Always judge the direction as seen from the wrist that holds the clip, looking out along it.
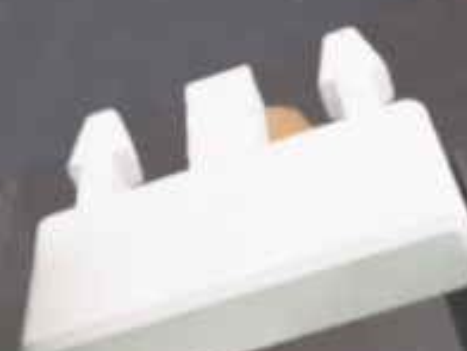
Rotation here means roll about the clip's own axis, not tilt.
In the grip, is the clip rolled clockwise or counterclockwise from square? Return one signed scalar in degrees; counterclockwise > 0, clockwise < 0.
17
